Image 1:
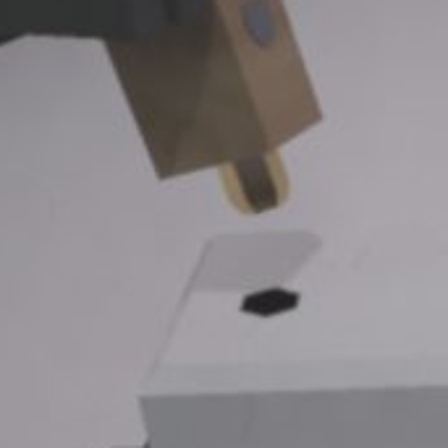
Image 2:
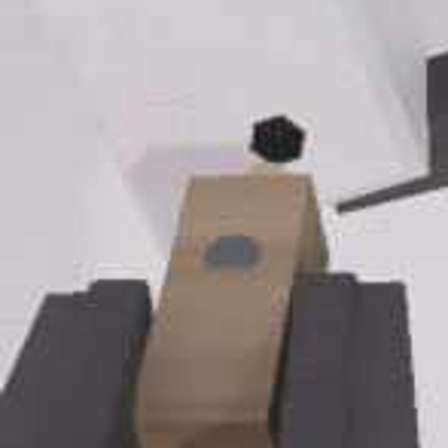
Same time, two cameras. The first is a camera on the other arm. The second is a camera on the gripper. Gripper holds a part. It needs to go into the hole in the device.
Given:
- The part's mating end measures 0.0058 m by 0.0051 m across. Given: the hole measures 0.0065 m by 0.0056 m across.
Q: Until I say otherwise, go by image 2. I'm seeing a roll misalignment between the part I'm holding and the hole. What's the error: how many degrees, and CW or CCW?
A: 14° CW
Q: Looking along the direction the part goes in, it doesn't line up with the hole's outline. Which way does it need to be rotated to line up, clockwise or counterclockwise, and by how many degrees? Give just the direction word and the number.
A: counterclockwise 14
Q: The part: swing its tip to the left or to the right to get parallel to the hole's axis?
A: left
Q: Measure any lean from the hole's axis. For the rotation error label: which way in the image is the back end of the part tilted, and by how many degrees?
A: Left, 2°
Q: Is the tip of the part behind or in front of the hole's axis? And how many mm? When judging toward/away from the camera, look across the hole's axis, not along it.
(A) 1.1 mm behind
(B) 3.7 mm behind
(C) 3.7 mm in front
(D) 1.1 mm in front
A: D
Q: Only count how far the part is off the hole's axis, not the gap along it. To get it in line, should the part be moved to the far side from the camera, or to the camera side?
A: To the far side from the camera, 1.1 mm.
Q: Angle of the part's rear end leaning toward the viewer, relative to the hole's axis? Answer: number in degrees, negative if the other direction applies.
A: -17
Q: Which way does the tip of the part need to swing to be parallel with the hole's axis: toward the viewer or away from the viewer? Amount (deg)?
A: away, 17°
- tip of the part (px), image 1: x=265, y=207
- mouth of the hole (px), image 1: x=270, y=302
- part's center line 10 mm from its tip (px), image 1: x=226, y=103
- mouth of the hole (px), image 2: x=277, y=140
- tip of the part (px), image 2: x=269, y=176
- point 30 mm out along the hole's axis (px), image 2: x=253, y=291
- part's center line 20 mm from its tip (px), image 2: x=238, y=329
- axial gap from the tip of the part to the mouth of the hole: 10.1 mm
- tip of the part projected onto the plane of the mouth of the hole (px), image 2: x=277, y=131
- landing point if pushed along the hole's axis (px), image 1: x=280, y=303
